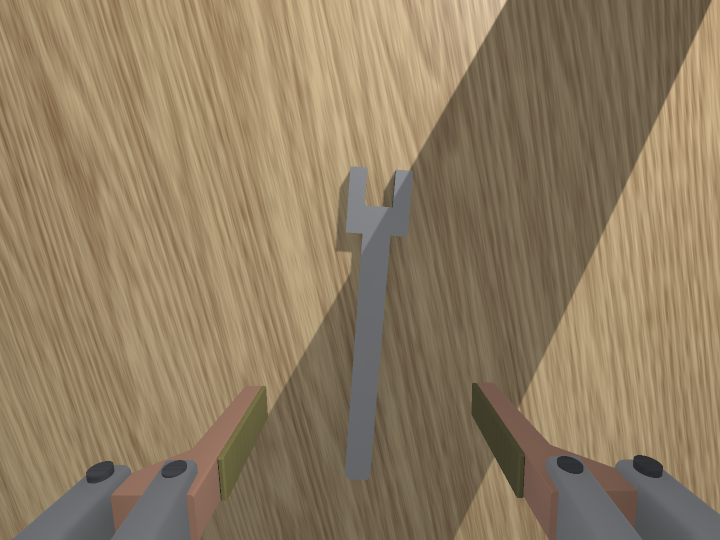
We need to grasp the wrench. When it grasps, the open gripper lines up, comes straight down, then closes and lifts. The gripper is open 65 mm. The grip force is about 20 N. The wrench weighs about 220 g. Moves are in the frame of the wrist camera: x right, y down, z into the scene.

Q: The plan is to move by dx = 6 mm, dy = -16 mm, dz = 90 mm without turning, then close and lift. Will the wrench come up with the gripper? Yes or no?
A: Yes
